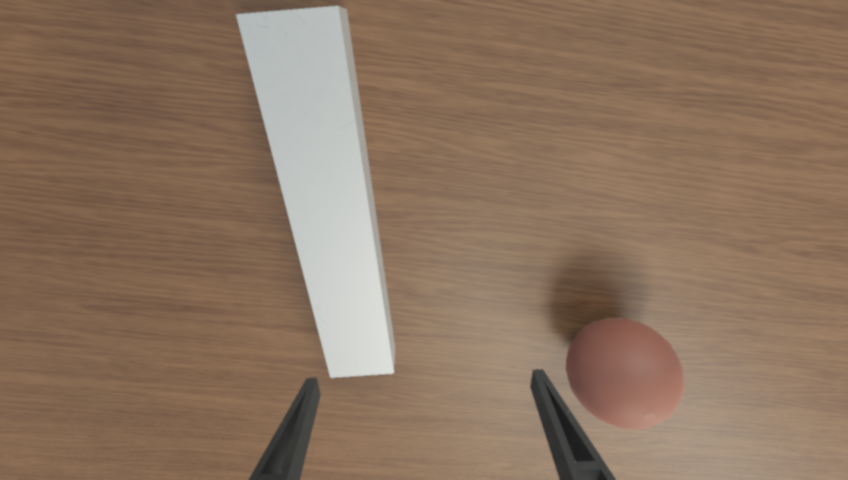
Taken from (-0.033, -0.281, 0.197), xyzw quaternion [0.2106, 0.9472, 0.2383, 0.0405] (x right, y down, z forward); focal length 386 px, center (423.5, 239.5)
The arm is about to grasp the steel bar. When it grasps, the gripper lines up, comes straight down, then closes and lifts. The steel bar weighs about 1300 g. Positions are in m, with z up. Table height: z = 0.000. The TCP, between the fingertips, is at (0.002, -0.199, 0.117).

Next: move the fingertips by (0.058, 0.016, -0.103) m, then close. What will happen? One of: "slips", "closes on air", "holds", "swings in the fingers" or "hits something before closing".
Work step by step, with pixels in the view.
Open fingertips: (285, 290) and (393, 287)
Their height above the table: 0.014 m
Way in: clear.
The fingers overlap it by 0.007 m from their tips.
Width at the pads: 0.039 m
Once gripped, the pads press on it head-on.
Weight: about 1300 g
Center of mass: (337, 226), 0.038 m horizontally from the middle of where it's gripped
That's more twist than the pads can resist.
Answer: swings in the fingers
